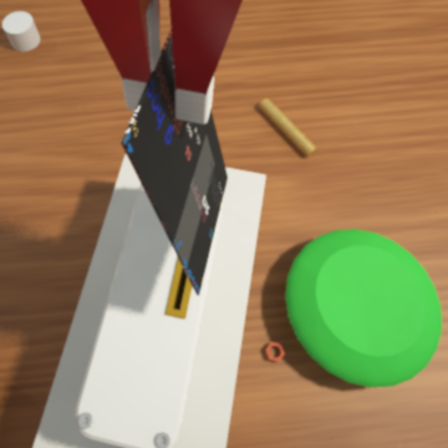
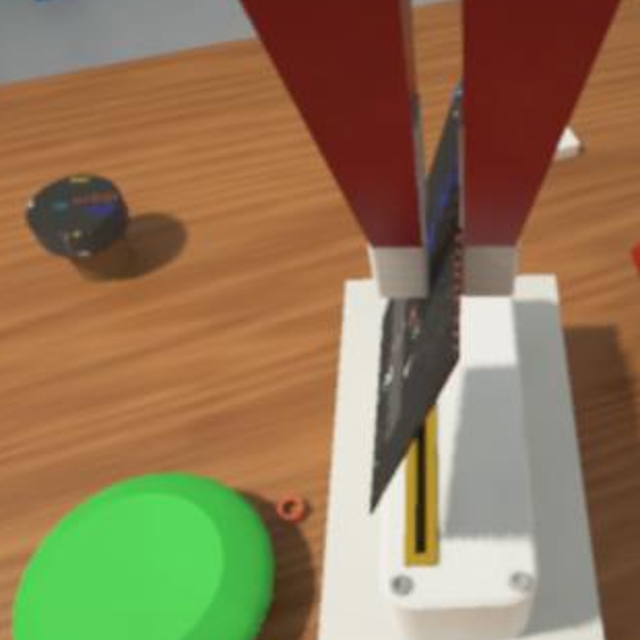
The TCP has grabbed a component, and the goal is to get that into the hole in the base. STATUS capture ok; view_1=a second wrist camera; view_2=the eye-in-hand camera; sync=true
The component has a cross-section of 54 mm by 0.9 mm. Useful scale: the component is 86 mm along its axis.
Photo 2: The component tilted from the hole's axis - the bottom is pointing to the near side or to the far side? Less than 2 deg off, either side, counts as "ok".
far side
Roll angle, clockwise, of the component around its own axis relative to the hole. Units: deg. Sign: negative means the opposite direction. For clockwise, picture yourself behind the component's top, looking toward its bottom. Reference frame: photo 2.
1
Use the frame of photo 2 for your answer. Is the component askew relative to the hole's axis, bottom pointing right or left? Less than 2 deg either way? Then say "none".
left
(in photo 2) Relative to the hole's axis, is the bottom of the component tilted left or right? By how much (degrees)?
left, 13 deg
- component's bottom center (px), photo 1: [213, 231]
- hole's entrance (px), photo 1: [190, 247]
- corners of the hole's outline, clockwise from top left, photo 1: [198, 191], [205, 192], [180, 310], [173, 308]
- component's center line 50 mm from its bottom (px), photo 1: [186, 152]
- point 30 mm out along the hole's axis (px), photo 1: [190, 224]
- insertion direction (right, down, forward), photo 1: [0.01, 0.47, 0.89]
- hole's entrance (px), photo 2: [421, 459]
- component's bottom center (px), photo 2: [377, 411]
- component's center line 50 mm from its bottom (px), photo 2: [415, 316]
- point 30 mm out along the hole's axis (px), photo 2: [414, 403]
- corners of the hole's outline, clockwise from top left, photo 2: [416, 378], [426, 378], [426, 553], [415, 553]
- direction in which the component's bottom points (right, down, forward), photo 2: [-0.26, 0.42, 0.87]
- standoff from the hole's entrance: 27.2 mm
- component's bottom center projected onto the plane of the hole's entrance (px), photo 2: [387, 460]
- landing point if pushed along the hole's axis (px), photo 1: [211, 251]
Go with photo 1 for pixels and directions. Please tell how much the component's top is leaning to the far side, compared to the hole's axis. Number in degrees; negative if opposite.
11
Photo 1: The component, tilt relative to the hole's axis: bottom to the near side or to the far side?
near side
